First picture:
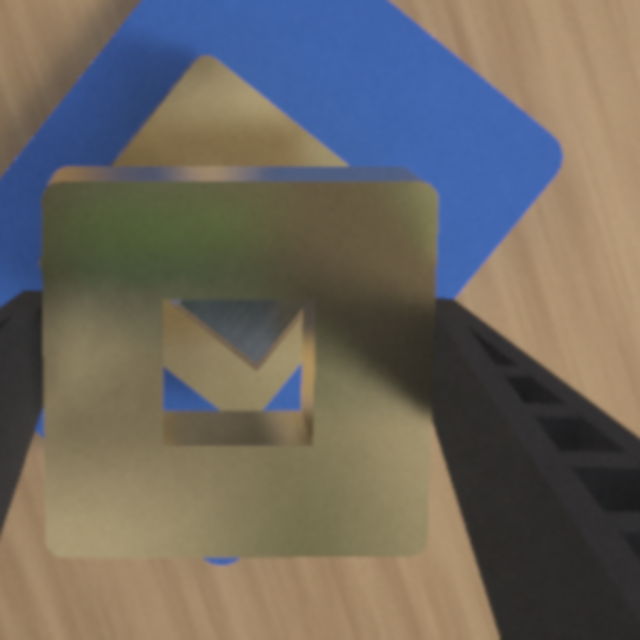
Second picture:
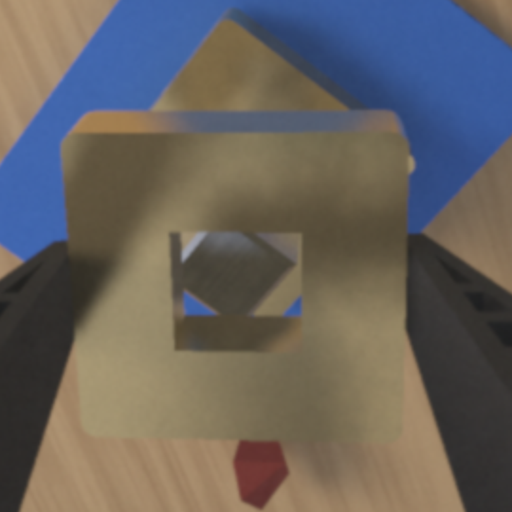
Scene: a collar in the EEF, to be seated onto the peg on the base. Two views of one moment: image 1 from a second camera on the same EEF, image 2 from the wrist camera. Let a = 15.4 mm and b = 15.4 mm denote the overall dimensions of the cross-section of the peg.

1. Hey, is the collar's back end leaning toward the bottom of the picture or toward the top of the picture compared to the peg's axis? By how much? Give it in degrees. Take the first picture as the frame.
Down, 3°
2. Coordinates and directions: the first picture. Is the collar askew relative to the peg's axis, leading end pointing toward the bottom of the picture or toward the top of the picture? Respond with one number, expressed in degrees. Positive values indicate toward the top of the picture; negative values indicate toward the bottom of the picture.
3
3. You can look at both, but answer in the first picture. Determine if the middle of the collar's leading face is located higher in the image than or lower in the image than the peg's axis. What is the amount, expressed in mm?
Lower, 5.1 mm
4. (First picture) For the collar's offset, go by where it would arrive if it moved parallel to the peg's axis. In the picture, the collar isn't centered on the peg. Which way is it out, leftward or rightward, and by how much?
Leftward, 2.8 mm
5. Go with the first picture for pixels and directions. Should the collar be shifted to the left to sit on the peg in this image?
No
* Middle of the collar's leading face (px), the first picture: [232, 343]
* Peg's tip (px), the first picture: [249, 295]
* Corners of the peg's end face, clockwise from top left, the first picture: [242, 226], [319, 287], [257, 364], [179, 303]
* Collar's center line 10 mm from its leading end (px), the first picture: [237, 370]
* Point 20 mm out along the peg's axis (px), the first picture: [267, 334]
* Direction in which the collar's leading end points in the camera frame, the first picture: [-0.01, -0.13, 0.99]
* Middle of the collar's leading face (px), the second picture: [242, 260]
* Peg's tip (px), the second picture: [228, 272]
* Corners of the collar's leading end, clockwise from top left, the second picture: [78, 110], [402, 109], [396, 400], [98, 395]
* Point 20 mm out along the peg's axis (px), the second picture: [213, 339]
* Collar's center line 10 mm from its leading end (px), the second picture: [237, 289]
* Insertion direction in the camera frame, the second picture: [0.09, -0.31, 0.95]
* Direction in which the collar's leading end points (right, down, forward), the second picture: [0.07, -0.27, 0.96]
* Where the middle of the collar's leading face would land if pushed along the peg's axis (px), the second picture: [245, 244]
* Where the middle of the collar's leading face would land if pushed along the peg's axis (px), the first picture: [228, 332]
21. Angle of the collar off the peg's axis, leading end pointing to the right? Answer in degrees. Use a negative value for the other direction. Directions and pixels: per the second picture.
-1
